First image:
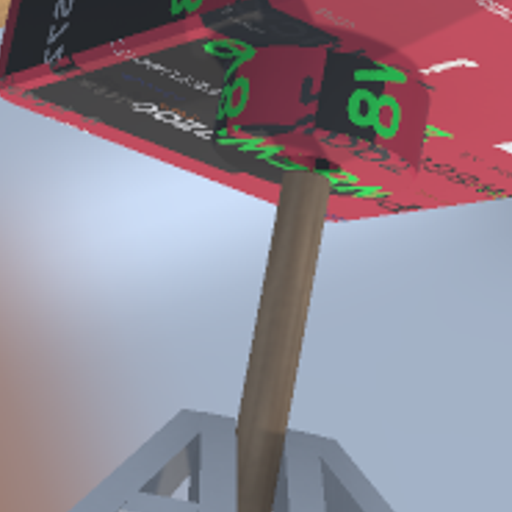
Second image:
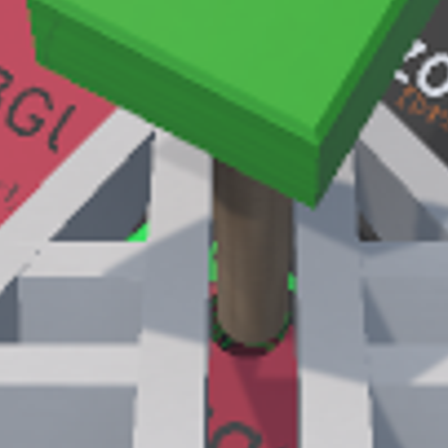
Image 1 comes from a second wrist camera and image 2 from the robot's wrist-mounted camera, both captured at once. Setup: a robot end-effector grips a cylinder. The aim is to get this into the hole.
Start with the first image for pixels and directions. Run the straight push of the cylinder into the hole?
Yes. It's lined up and straight, so slide it straight in.

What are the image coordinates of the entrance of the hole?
(313, 164)

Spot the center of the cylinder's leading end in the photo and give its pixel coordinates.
(307, 176)

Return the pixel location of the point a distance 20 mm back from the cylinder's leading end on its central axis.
(267, 393)

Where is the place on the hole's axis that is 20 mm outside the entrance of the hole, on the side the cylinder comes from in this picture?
(273, 381)

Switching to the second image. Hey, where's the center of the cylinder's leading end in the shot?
(252, 312)

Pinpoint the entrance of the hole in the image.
(247, 317)

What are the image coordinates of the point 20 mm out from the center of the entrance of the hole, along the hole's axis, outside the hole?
(247, 210)

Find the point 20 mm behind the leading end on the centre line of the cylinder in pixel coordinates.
(252, 202)

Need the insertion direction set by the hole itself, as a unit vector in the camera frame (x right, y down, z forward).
[0.00, 0.43, 0.90]

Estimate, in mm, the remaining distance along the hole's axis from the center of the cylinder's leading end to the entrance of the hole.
1.2 mm

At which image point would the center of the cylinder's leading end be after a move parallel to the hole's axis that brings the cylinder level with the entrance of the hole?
(252, 317)

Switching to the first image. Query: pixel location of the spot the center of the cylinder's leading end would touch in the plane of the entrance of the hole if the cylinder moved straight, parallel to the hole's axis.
(310, 164)

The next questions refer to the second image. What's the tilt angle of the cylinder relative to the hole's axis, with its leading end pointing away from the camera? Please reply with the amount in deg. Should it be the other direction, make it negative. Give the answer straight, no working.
0
